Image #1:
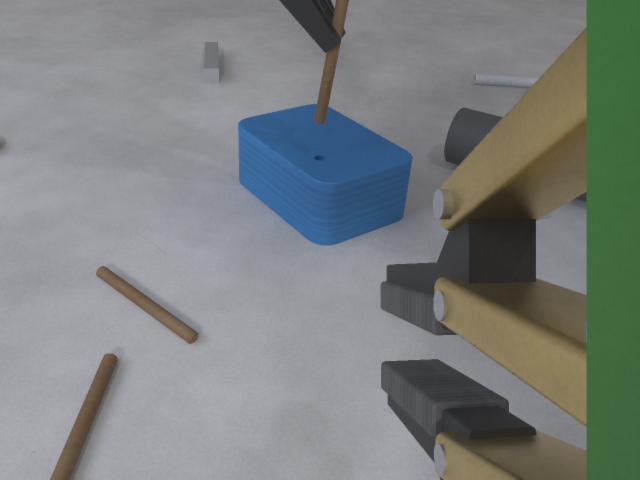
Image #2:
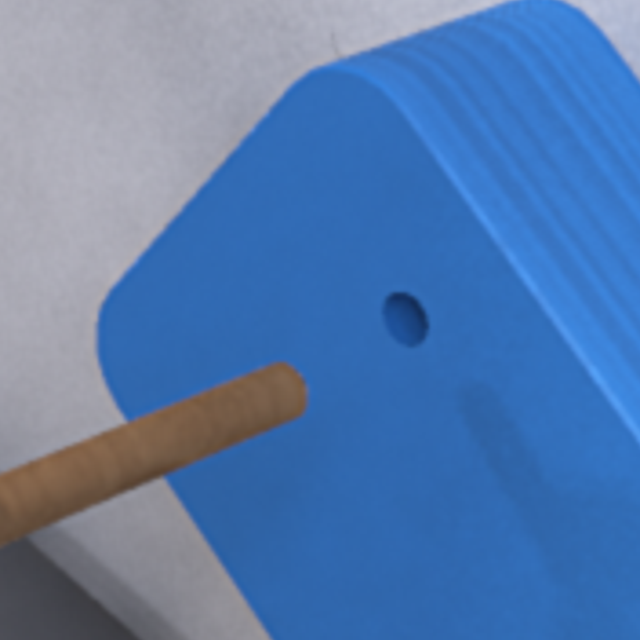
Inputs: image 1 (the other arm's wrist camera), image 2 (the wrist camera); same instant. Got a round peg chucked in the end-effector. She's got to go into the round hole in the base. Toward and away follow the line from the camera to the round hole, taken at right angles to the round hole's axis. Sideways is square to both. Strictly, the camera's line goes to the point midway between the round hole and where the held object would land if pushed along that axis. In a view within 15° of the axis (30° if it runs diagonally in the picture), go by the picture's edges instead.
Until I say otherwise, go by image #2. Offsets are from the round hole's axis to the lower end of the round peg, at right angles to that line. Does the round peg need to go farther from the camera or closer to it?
Farther from the camera, by 0.9 mm.

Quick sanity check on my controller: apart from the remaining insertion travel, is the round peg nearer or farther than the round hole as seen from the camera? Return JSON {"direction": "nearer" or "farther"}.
{"direction": "nearer"}

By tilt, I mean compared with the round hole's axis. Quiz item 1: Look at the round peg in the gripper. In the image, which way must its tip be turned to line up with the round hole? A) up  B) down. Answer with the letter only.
A

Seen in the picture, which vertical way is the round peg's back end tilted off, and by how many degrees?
Up, 4°

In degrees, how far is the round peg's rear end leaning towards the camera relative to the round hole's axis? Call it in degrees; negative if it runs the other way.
-6

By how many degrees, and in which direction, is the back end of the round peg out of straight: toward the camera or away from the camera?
6°, away from the camera

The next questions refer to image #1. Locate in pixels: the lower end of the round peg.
[319, 123]

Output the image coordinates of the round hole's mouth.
[319, 158]

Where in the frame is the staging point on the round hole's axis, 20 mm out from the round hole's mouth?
[322, 112]

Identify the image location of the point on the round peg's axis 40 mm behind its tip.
[338, 23]

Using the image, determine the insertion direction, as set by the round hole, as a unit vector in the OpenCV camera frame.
[-0.06, 0.83, 0.55]

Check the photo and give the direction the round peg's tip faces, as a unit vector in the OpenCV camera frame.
[-0.18, 0.81, 0.56]

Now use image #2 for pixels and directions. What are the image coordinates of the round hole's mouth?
[405, 319]

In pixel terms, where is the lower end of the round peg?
[294, 387]

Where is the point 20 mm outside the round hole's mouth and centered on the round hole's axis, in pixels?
[244, 402]

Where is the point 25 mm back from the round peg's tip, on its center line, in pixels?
[26, 498]

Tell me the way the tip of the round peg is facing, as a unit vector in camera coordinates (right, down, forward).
[0.71, -0.24, 0.66]

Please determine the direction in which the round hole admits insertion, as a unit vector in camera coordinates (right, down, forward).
[0.62, -0.27, 0.74]

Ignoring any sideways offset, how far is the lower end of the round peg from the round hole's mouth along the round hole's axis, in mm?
15.5 mm

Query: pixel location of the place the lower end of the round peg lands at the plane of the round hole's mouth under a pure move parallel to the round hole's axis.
[416, 323]

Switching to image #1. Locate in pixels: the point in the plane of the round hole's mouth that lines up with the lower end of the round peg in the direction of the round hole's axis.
[317, 157]
